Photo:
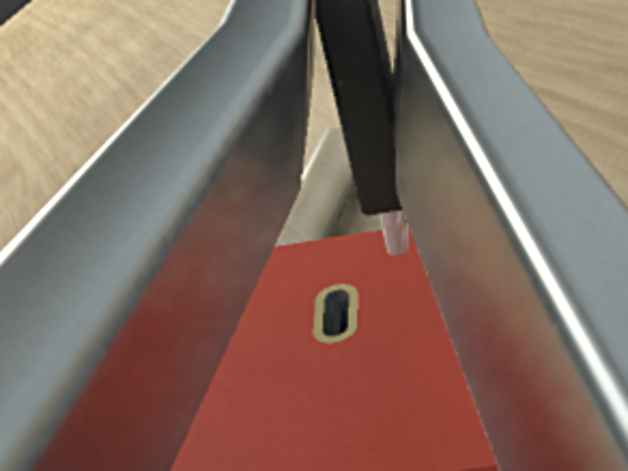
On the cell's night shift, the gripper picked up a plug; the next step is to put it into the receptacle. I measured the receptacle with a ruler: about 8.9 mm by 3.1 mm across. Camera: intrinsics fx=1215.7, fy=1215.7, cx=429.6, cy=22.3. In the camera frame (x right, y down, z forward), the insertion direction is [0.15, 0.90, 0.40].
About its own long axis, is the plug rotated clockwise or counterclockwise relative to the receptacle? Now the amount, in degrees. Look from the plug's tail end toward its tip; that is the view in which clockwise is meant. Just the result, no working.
0.0 degrees

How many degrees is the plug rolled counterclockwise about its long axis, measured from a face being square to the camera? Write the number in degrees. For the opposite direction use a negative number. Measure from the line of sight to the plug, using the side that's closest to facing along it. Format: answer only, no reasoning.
-6.1

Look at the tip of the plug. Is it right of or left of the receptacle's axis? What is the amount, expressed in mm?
8.9 mm right

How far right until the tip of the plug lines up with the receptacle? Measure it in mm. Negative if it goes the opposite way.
-8.9

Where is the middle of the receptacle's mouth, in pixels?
[336, 312]

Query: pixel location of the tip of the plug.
[398, 236]

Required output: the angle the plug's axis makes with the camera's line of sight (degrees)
56.9

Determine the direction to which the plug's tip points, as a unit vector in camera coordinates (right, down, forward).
[0.17, 0.90, 0.40]

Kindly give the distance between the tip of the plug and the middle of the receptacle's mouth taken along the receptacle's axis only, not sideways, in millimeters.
9.2

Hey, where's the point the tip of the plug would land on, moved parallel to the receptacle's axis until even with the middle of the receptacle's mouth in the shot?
[411, 300]

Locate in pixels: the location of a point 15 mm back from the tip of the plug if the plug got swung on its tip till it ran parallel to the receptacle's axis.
[375, 122]
